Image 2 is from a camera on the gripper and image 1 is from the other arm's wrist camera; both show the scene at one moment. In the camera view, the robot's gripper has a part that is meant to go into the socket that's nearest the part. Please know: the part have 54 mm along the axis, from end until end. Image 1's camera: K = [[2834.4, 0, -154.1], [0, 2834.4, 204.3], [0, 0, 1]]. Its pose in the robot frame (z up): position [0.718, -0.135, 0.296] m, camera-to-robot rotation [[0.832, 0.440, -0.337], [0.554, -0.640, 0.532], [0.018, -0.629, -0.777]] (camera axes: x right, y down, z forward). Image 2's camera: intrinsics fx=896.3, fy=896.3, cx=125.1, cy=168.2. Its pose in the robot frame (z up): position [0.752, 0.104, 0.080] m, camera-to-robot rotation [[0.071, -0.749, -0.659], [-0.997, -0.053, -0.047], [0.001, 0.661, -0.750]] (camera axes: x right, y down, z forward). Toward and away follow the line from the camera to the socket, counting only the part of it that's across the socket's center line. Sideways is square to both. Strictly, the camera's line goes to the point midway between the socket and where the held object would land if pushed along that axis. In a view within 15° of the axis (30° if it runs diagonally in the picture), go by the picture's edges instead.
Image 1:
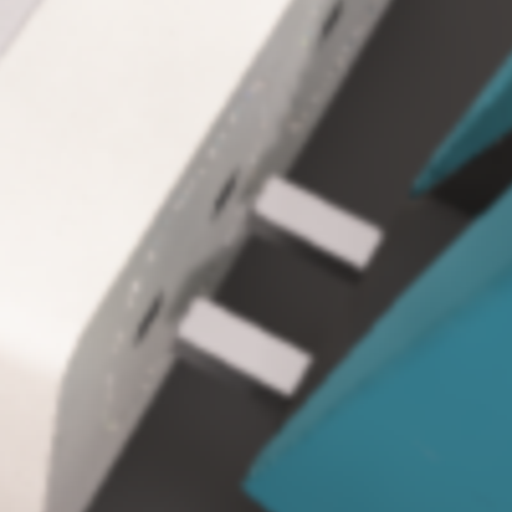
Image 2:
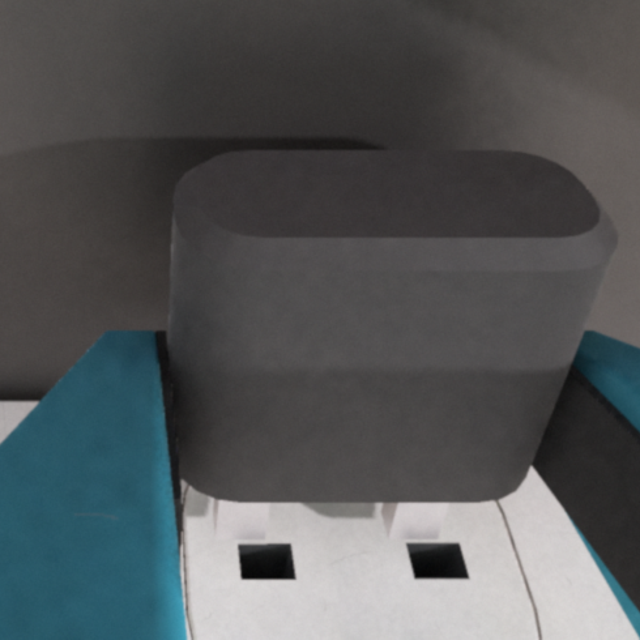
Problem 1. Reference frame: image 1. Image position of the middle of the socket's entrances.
(187, 255)
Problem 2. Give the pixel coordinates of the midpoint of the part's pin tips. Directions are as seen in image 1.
(218, 260)
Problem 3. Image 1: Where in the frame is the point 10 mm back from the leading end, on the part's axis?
(291, 299)
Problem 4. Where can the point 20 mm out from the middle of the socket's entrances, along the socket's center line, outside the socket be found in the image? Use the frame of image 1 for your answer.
(340, 321)
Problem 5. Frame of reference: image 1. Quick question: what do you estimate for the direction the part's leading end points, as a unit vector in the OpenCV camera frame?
[-0.86, -0.47, 0.20]
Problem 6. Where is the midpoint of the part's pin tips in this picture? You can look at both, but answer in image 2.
(323, 527)
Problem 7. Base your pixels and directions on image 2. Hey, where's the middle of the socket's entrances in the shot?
(351, 561)
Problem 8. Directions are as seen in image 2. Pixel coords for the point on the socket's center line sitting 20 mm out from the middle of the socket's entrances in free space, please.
(379, 480)
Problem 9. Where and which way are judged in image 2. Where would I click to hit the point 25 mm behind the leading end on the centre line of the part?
(350, 395)
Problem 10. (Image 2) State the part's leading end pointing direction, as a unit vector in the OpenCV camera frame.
[0.00, 0.83, 0.56]
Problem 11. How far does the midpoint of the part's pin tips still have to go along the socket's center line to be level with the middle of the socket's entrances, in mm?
3 mm
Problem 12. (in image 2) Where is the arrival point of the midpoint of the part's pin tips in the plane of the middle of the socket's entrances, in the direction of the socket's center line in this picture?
(320, 538)
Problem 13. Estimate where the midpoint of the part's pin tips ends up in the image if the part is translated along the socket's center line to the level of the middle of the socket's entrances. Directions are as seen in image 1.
(197, 251)
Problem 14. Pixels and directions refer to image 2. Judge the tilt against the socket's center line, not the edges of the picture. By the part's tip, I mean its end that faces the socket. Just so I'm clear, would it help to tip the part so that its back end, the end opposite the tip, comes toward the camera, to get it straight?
Yes
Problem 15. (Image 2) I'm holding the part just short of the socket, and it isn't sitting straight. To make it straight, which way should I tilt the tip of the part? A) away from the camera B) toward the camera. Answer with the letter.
A
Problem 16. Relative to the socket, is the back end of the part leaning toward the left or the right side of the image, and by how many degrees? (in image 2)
Toward the left side, 3 degrees
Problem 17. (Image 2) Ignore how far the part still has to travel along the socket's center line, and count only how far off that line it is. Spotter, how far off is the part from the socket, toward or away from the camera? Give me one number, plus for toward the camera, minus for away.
-1 mm
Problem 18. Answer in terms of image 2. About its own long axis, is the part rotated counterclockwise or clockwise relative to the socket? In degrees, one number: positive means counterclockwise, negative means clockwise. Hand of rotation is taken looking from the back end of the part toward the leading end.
0
